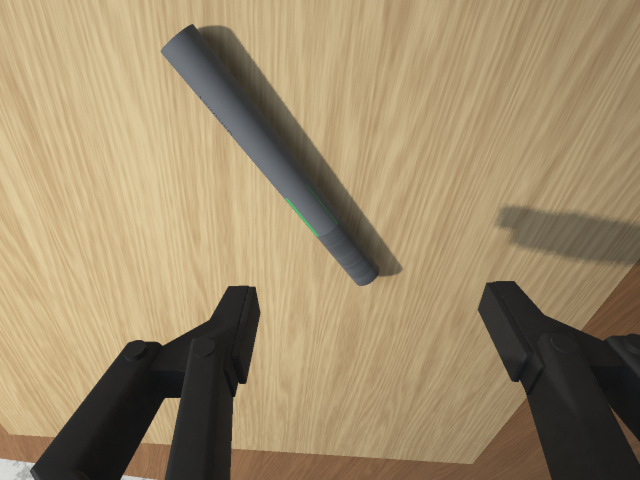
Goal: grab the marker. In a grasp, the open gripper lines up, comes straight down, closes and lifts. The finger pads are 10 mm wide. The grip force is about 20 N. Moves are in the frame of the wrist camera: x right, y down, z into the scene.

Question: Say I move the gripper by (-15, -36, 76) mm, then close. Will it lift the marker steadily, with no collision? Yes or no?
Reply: Yes
